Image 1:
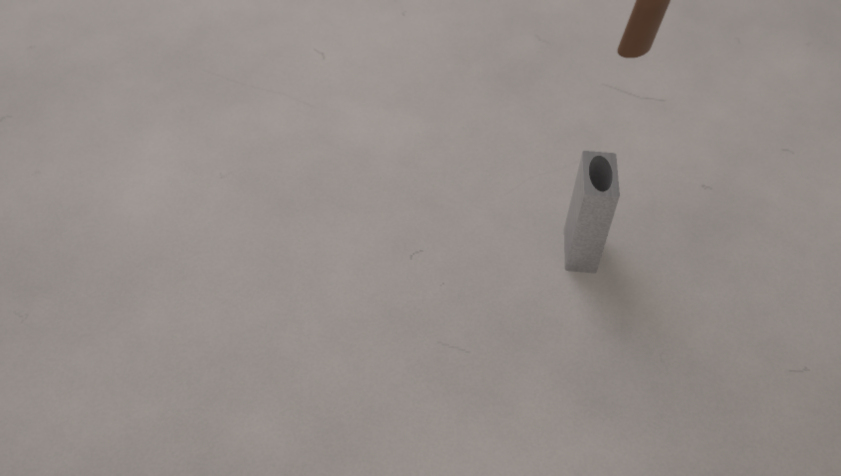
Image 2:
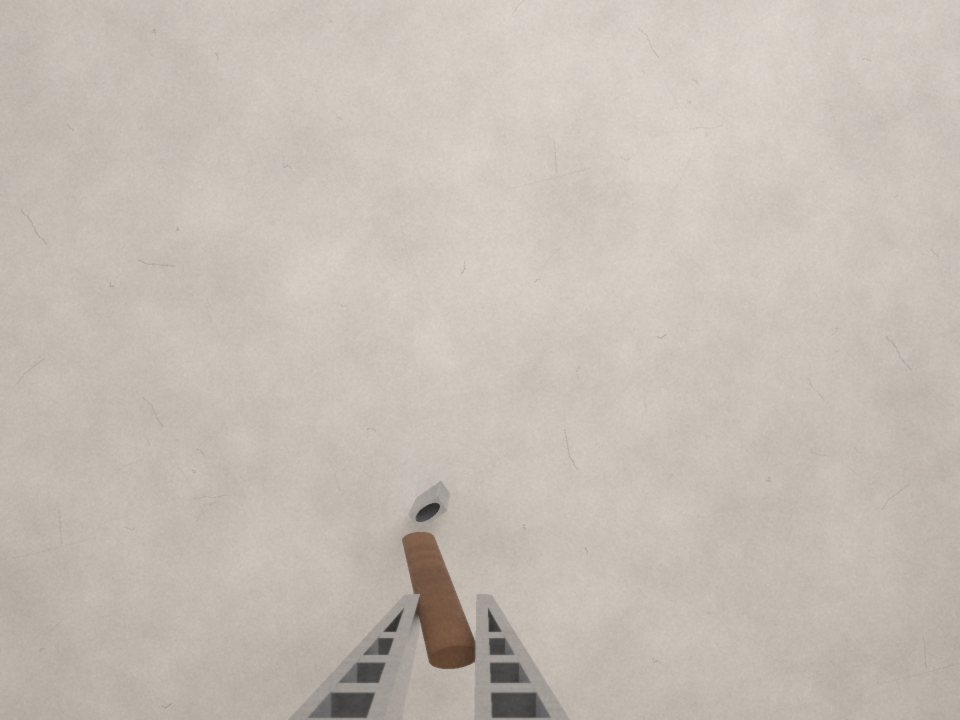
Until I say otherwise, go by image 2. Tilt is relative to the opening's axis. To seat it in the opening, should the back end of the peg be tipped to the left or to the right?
left

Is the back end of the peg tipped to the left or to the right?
right

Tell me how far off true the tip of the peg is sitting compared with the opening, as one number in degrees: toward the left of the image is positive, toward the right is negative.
12°

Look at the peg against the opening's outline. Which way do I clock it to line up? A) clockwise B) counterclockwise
B

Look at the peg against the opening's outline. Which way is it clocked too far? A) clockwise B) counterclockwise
A
